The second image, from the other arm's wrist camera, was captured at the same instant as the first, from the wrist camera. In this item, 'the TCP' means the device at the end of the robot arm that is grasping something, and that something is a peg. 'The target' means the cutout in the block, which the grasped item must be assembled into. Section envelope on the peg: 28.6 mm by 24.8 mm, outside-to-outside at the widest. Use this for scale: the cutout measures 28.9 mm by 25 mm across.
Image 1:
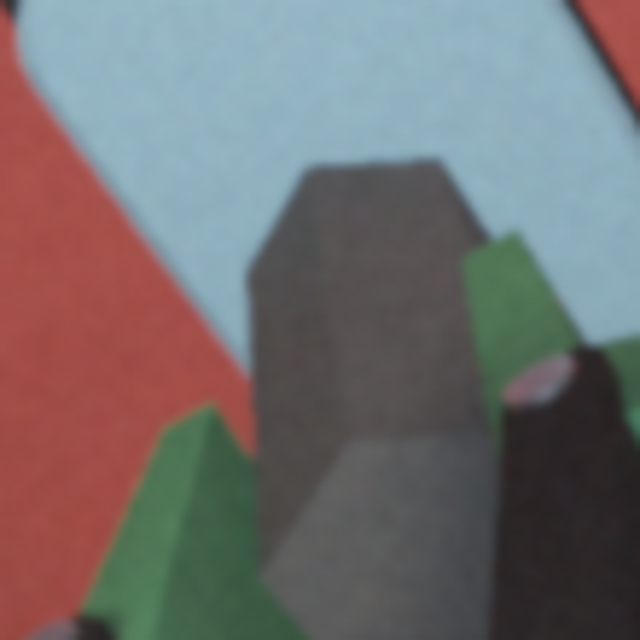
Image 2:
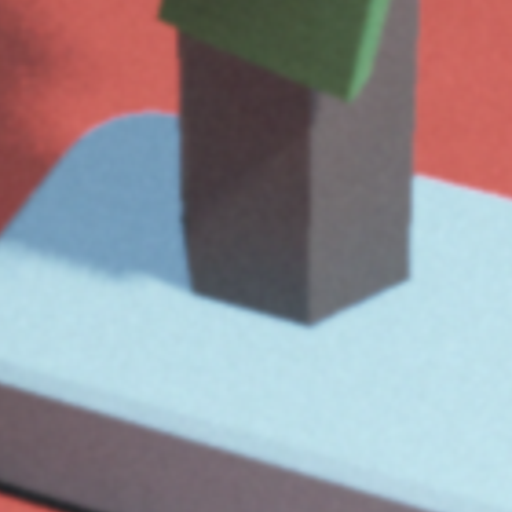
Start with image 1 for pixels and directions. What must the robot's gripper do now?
It's lined up and straight, so slide it straight in.
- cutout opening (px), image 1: [375, 266]
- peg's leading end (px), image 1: [376, 267]
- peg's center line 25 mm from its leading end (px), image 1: [401, 380]
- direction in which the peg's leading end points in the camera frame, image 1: [-0.05, -0.25, 0.97]
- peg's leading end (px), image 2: [293, 246]
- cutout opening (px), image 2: [293, 247]
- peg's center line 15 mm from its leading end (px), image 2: [294, 141]
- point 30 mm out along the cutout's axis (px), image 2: [295, 32]
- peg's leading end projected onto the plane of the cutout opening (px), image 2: [293, 247]
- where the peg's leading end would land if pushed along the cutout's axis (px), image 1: [376, 266]
